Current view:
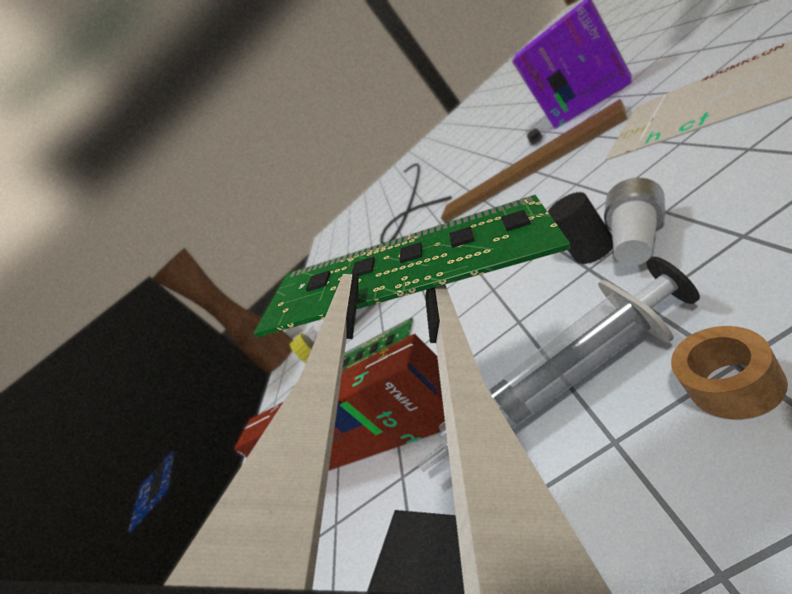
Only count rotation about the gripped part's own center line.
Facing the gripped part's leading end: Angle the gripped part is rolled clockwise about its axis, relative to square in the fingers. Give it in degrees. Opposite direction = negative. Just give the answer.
24

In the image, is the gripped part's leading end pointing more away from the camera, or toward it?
away
